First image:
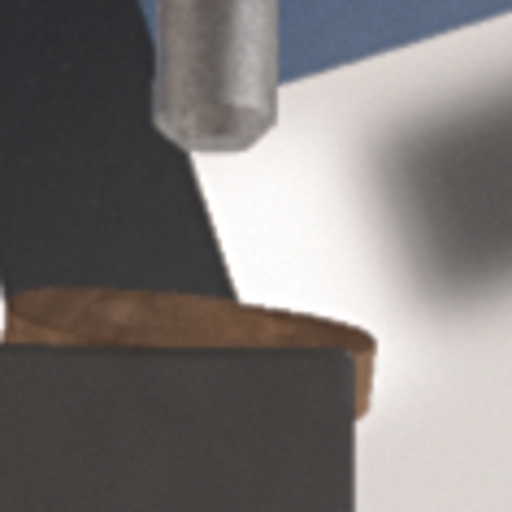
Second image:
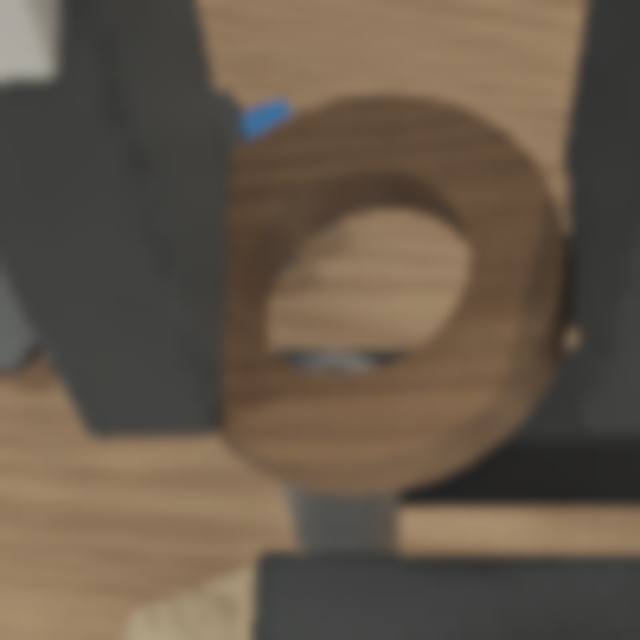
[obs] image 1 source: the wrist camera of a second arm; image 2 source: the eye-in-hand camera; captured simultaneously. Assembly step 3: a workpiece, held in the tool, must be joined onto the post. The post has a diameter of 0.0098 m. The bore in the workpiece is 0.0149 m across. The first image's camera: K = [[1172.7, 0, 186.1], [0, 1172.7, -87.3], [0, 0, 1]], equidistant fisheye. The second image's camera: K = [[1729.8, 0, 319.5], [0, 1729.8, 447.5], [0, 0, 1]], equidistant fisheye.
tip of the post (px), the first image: (216, 145)
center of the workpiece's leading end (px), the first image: (191, 318)
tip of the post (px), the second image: (330, 401)
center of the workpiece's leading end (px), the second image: (374, 307)
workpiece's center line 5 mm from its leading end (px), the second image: (354, 269)
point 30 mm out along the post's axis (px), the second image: (307, 219)
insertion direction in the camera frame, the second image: [0.05, 0.32, 0.95]
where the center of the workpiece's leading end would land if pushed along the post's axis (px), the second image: (378, 382)
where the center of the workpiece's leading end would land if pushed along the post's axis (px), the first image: (194, 134)
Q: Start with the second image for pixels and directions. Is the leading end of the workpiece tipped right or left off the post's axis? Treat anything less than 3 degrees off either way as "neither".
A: right
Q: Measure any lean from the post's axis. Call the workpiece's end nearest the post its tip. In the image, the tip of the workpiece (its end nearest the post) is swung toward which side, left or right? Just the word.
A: right
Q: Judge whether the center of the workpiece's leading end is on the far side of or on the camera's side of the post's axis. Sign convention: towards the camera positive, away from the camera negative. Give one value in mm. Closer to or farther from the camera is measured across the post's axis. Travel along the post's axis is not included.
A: -1
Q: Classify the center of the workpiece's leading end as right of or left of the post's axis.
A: right
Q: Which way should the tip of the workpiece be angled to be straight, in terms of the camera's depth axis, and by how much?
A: Away from the camera, 7°
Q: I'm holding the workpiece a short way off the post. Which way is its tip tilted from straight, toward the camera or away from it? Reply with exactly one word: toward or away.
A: toward
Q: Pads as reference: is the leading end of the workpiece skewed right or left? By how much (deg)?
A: 13 degrees right
